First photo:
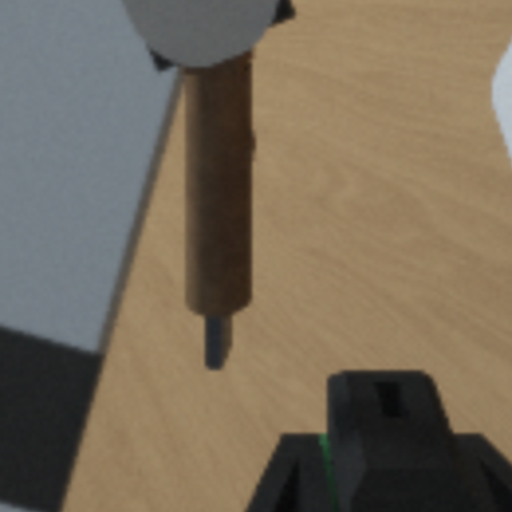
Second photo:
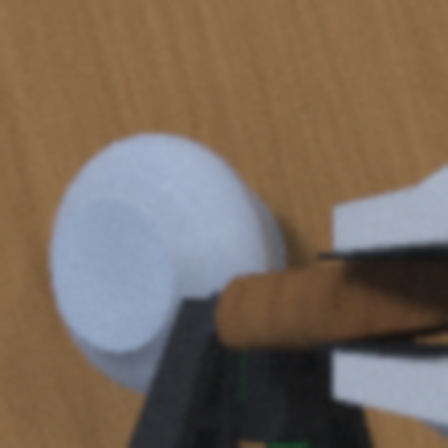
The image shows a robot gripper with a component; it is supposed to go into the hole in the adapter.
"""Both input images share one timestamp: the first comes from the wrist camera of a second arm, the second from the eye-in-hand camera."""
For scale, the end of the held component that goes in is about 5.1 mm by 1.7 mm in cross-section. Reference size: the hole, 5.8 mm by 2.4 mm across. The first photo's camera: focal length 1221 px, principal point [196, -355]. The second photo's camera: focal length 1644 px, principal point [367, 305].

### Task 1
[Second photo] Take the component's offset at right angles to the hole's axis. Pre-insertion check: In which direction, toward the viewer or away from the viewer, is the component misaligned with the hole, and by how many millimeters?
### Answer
Toward the viewer, 15.9 mm
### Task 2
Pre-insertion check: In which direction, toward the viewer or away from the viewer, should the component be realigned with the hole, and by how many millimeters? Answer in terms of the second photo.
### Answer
Away from the viewer, 15.9 mm
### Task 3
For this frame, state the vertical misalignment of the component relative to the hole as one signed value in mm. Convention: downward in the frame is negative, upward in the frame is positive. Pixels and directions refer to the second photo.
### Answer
+3.9 mm
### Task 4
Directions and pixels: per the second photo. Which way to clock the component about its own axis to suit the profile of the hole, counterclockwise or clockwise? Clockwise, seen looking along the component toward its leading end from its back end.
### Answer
Counterclockwise
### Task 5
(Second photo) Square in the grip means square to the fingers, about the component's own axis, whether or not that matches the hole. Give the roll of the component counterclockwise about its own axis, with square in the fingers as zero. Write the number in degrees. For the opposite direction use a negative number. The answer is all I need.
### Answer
-13
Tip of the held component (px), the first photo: [218, 357]
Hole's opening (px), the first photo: [392, 398]
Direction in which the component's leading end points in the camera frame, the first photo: [0.00, 0.99, -0.11]
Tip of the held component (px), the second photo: [212, 314]
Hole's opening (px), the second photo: [309, 348]
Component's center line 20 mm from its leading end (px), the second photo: [316, 306]
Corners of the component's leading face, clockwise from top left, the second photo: [210, 291], [221, 294], [214, 336], [203, 333]
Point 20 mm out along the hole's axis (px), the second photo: [414, 352]
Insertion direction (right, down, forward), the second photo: [-0.64, 0.00, 0.77]
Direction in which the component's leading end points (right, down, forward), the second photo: [-0.64, 0.04, 0.76]
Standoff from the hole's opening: 1.4 mm
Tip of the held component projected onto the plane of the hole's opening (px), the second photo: [205, 314]
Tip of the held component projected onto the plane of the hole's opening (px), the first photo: [218, 373]
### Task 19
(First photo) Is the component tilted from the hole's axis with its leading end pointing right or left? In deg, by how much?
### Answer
0°
